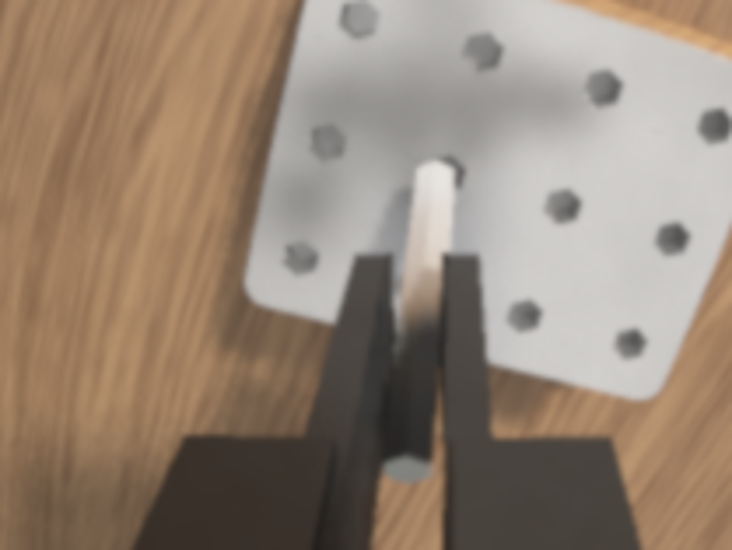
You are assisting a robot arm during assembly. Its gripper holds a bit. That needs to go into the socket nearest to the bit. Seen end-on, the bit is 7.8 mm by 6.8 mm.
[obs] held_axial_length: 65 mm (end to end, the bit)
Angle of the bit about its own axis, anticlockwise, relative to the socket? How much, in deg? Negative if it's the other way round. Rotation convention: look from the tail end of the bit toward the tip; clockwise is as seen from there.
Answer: 16
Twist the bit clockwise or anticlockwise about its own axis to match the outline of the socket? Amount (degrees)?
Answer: 16° clockwise
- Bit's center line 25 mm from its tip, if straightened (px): (432, 218)
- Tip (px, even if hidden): (436, 175)
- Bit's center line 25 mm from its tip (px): (426, 267)
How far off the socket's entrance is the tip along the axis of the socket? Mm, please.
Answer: Can't tell exactly at this size: roughly 0 to 19 mm. A closer look would help.
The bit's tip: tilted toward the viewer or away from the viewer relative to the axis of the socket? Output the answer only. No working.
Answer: Toward
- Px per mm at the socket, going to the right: 5.0
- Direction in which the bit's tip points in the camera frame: [0.05, -0.75, 0.66]
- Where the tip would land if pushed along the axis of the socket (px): (437, 160)
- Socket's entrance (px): (446, 174)
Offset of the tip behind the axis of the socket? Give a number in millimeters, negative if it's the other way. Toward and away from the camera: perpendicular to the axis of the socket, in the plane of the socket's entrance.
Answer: -3
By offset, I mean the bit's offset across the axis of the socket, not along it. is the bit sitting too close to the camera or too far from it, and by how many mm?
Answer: too close to the camera, 3 mm
